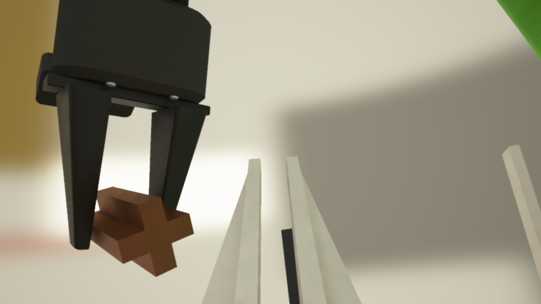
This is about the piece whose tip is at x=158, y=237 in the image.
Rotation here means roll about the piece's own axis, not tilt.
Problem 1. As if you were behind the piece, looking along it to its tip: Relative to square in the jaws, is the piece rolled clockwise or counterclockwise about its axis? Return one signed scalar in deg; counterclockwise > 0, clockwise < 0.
-19
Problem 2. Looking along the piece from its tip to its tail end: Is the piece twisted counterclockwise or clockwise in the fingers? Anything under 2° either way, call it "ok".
Counterclockwise
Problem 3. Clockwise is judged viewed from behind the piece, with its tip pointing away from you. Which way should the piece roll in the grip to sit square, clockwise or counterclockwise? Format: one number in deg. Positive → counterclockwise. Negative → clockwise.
19
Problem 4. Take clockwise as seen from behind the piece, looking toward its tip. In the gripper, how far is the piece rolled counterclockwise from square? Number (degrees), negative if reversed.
-19
